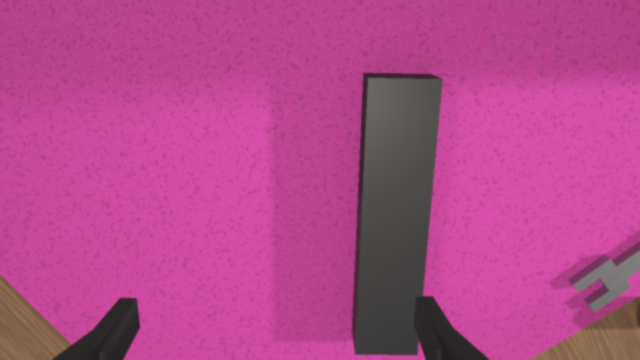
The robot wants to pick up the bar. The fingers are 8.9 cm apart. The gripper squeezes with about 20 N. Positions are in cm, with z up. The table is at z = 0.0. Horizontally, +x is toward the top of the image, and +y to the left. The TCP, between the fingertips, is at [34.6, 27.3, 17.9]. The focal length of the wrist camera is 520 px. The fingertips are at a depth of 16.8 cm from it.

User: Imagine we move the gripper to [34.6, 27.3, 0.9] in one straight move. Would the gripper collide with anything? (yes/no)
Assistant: yes

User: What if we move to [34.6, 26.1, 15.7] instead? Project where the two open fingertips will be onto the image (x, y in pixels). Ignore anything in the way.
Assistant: [192, 278] and [435, 277]

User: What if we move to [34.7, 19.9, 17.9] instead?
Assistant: [369, 308] and [639, 306]

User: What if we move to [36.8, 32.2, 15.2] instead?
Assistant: [17, 219] and [267, 218]

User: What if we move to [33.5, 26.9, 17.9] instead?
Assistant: [155, 342] and [424, 340]

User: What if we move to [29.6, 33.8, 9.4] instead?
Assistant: [72, 309] and [249, 308]

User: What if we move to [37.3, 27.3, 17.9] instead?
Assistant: [129, 236] and [419, 236]
